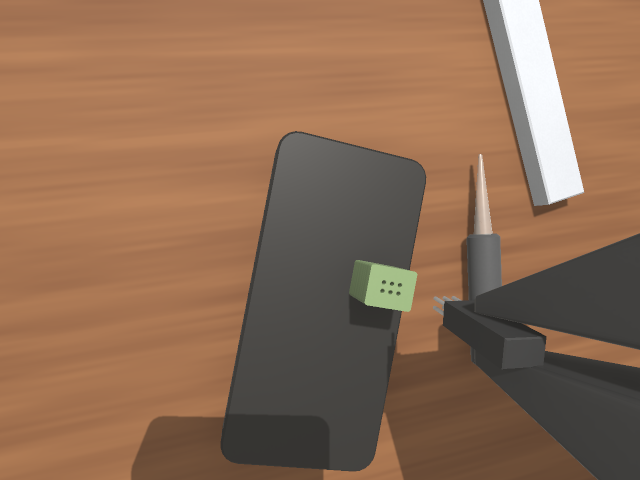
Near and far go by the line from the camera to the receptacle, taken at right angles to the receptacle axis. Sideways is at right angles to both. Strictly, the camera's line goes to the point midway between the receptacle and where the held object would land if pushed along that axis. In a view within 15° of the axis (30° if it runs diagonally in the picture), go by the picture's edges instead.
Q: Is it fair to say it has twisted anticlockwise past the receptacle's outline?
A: Yes
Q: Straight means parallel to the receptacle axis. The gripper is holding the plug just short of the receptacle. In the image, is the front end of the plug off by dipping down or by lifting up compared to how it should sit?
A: up
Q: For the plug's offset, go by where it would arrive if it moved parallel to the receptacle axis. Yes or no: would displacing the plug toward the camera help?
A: Yes
